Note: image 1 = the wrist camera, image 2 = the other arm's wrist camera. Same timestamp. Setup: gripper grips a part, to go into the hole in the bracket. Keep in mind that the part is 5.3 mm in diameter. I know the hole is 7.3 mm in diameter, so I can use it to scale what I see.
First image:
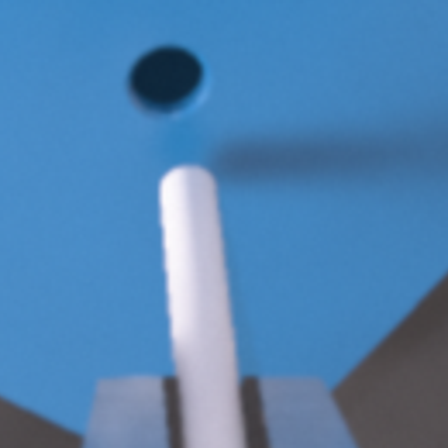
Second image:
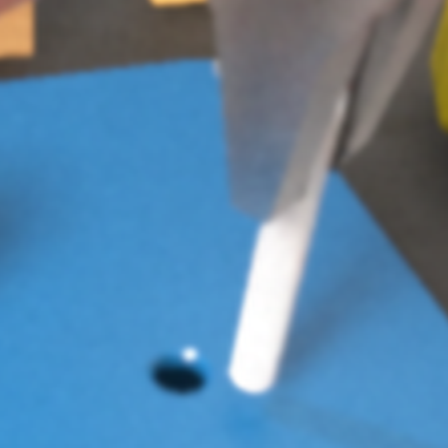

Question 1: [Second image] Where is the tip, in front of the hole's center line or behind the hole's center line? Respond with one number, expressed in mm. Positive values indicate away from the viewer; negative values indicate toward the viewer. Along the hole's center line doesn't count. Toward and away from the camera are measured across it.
-3
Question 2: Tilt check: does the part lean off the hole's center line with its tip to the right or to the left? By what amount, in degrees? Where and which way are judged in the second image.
left, 1 degree
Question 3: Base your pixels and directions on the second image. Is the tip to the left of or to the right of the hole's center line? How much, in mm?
right, 9 mm
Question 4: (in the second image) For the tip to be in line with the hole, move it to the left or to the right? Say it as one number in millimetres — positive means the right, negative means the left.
-9
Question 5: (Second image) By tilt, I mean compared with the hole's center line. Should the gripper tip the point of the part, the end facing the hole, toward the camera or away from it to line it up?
Toward the camera
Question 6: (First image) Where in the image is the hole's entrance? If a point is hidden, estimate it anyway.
(168, 82)
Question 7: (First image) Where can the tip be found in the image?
(188, 188)
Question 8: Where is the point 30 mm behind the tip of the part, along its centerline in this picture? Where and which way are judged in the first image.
(208, 391)
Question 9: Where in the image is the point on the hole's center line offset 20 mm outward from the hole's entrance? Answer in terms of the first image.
(188, 195)
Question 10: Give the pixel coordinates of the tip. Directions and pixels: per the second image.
(254, 373)
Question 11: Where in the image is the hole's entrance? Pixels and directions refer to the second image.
(180, 371)
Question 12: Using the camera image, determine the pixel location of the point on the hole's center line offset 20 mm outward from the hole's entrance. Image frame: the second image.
(196, 248)
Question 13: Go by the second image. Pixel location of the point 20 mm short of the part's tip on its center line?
(282, 250)
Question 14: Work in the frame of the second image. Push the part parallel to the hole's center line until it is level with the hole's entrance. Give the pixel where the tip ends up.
(249, 398)
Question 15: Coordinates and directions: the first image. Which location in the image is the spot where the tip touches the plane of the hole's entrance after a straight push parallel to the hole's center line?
(184, 165)
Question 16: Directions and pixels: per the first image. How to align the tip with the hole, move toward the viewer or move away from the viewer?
toward
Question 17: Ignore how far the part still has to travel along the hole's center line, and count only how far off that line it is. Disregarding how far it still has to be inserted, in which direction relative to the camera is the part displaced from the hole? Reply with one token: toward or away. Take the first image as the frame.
away
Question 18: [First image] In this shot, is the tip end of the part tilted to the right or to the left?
It's tilted to the right.
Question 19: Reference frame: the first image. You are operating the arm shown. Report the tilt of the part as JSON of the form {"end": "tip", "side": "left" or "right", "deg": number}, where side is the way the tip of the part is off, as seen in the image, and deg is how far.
{"end": "tip", "side": "right", "deg": 3}
